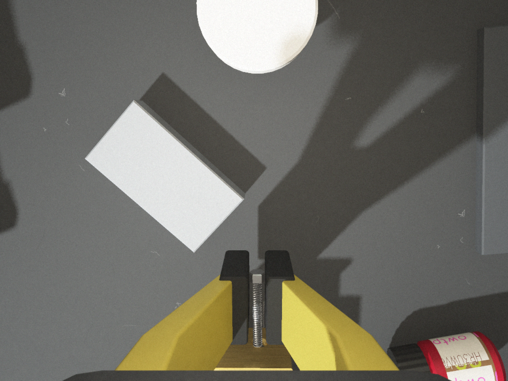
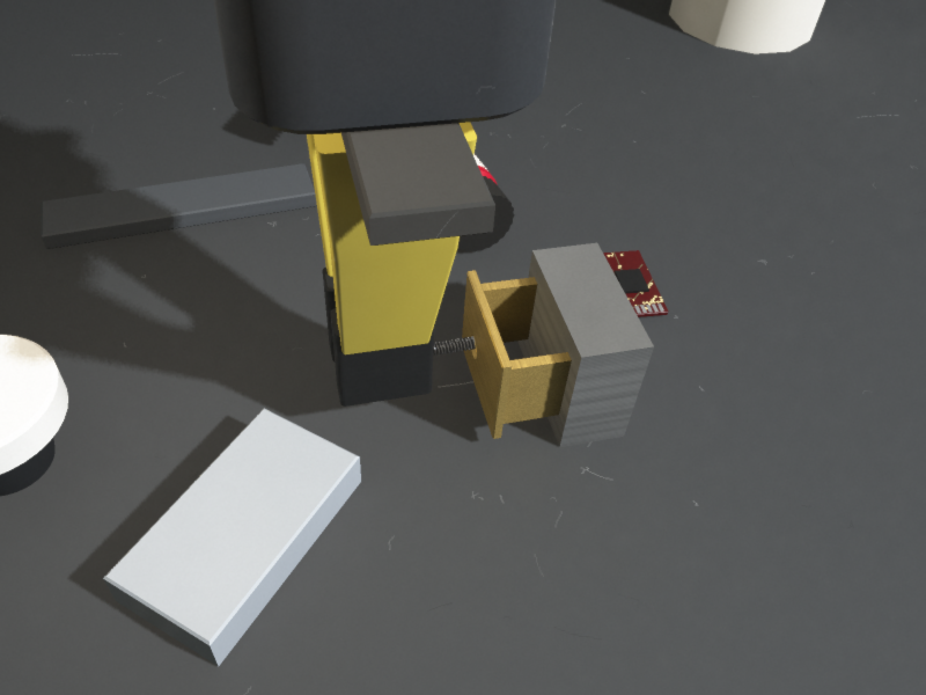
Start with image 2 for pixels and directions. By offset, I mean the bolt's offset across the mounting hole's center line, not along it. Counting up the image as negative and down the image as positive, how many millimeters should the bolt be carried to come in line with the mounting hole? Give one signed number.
+1.2 mm

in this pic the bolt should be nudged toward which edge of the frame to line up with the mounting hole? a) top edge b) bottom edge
b

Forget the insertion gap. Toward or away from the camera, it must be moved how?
Away from the camera

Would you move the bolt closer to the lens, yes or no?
No

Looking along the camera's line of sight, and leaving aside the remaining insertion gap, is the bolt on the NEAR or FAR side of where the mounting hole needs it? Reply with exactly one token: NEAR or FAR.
NEAR
